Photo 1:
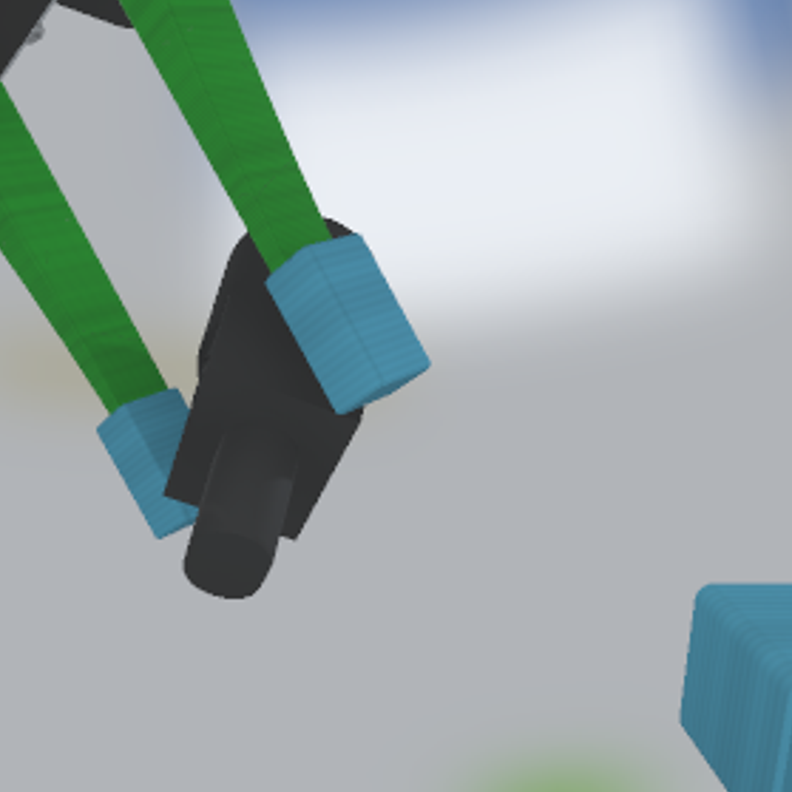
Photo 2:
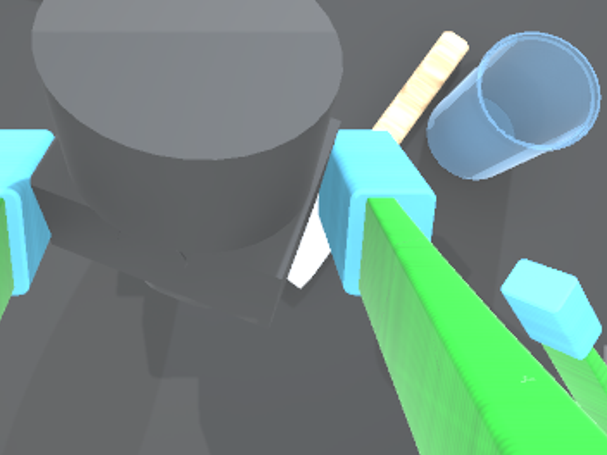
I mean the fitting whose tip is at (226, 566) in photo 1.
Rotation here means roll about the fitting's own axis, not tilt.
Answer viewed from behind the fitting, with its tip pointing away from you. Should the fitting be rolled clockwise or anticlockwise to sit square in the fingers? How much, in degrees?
22 degrees anticlockwise
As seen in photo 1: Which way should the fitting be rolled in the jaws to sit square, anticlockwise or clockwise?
clockwise
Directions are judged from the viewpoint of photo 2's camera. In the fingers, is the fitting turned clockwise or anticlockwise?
clockwise
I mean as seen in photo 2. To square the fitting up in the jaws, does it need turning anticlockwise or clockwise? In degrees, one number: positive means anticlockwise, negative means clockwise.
22
